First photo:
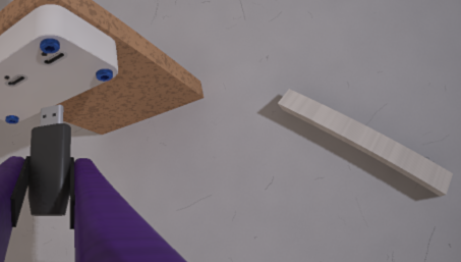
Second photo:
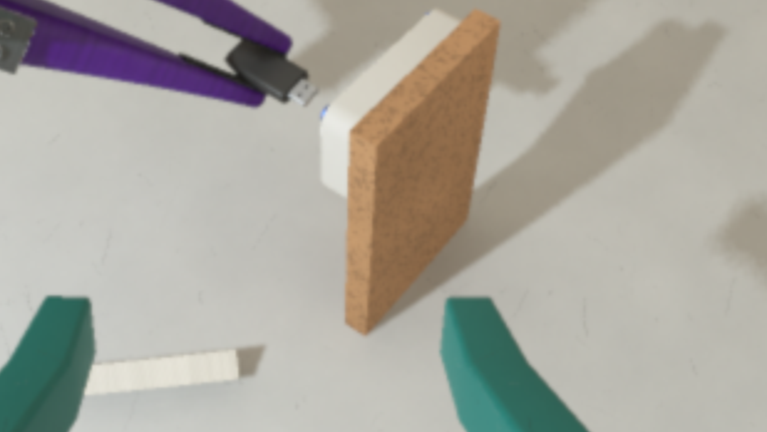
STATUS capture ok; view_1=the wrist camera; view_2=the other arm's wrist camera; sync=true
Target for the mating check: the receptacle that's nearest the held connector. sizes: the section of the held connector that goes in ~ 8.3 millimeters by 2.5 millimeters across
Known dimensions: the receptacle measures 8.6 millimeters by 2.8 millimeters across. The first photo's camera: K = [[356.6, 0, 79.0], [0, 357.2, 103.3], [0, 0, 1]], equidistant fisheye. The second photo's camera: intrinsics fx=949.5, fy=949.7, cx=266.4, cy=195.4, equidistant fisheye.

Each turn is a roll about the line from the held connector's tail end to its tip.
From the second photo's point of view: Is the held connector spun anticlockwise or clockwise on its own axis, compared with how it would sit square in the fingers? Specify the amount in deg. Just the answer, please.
clockwise, 29.1 degrees
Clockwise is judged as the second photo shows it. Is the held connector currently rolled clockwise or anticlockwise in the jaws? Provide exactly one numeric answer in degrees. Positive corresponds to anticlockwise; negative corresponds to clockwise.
-29.1
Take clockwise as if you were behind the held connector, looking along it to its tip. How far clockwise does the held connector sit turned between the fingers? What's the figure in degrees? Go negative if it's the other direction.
-29.1
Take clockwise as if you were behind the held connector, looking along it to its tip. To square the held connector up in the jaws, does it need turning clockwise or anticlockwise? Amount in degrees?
clockwise, 29.1 degrees
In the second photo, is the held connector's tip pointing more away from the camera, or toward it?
toward
